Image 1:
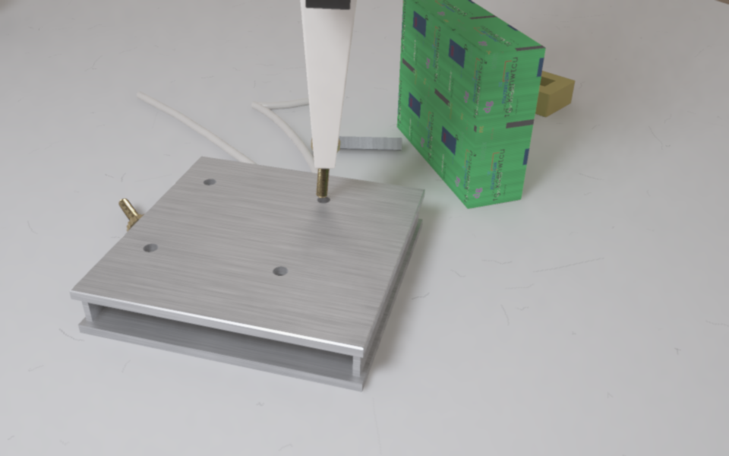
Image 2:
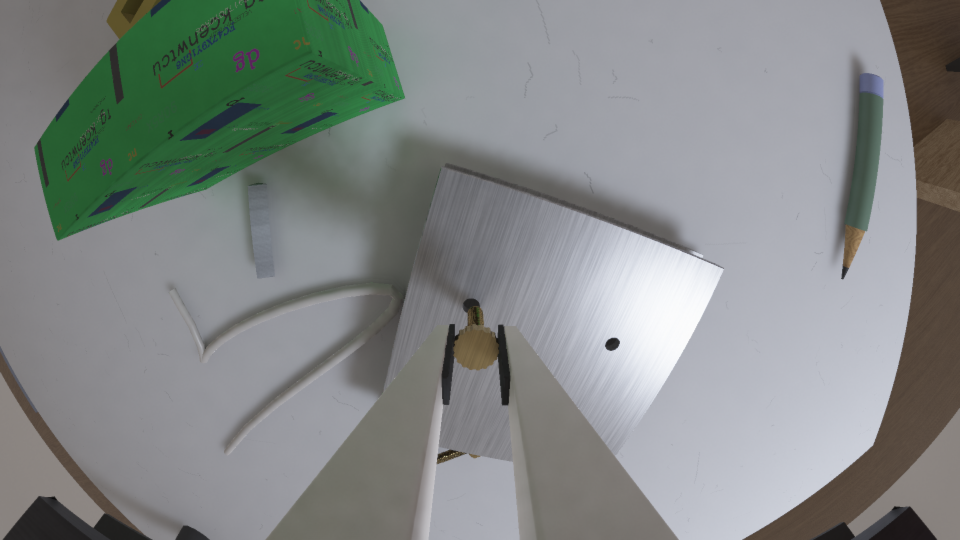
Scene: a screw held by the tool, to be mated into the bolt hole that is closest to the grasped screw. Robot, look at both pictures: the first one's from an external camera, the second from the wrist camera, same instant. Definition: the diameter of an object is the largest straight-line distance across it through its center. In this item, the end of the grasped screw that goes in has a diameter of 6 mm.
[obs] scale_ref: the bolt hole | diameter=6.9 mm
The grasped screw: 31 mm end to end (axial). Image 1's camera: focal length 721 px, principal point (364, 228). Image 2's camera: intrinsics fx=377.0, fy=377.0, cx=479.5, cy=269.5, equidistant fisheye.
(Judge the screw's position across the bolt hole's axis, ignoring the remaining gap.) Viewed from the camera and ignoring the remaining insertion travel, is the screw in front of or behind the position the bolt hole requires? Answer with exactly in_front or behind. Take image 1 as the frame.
in_front
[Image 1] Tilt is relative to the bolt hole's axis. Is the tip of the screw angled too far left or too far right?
Too far left
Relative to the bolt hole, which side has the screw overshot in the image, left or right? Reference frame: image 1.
Left
